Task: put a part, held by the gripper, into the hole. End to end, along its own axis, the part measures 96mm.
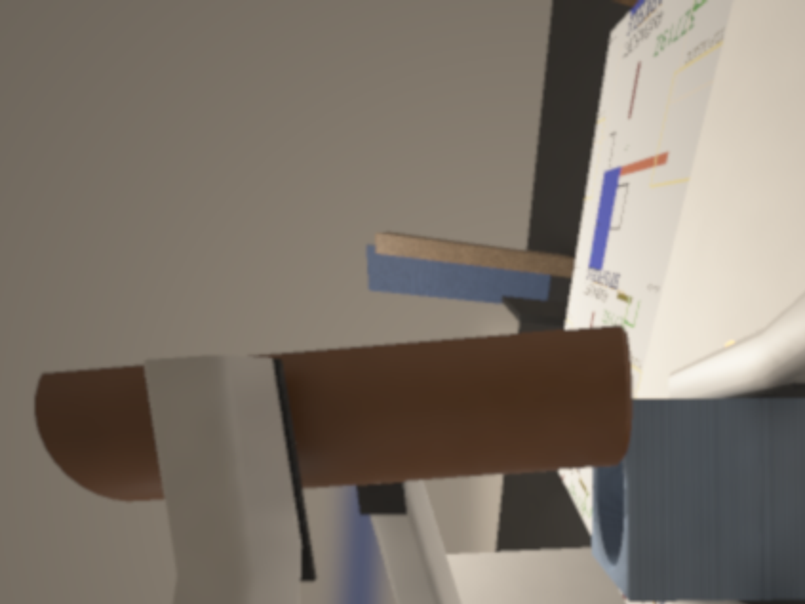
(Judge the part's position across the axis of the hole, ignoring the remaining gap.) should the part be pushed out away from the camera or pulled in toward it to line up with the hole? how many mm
pushed out away from the camera, 15.9 mm
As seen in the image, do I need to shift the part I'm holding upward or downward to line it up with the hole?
downward
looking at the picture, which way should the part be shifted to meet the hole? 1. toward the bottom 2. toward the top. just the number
1
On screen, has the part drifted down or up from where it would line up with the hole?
Up
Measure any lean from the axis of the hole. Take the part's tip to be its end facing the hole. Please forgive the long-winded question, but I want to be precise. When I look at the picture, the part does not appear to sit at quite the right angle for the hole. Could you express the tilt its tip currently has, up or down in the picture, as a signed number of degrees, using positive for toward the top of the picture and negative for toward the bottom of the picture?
+4.0°
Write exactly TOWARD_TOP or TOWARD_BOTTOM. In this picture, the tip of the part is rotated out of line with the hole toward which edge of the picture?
TOWARD_TOP
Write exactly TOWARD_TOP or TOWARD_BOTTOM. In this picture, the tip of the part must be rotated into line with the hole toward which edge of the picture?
TOWARD_BOTTOM
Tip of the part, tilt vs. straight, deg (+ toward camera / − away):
3.4°
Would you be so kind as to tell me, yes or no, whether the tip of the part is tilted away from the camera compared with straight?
No
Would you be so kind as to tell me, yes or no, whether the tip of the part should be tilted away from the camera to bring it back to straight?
Yes
